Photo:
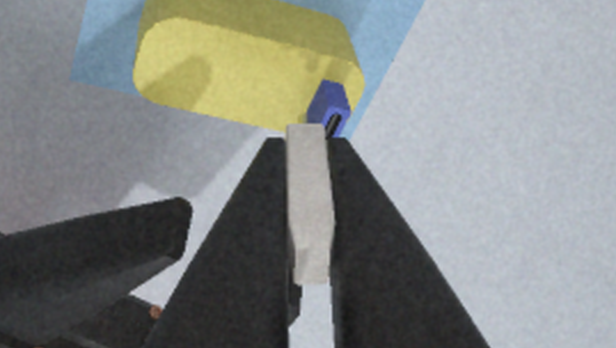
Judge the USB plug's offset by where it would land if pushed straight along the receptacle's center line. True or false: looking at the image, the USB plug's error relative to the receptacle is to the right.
False

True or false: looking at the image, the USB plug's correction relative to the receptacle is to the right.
True

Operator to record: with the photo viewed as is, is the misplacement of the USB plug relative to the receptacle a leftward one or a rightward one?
Leftward

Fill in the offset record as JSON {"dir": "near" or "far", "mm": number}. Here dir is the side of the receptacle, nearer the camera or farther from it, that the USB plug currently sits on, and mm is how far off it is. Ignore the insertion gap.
{"dir": "near", "mm": 3.8}

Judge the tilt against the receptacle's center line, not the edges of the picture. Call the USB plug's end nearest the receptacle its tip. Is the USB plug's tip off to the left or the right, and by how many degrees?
The right, 4°

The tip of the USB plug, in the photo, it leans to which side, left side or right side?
right

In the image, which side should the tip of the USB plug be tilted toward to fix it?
Left

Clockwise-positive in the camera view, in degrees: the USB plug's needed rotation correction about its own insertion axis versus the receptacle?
20°

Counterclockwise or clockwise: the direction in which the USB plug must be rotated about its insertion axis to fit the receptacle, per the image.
clockwise

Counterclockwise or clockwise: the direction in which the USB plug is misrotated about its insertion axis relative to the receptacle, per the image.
counterclockwise

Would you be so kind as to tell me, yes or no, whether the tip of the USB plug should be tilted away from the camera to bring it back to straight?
No
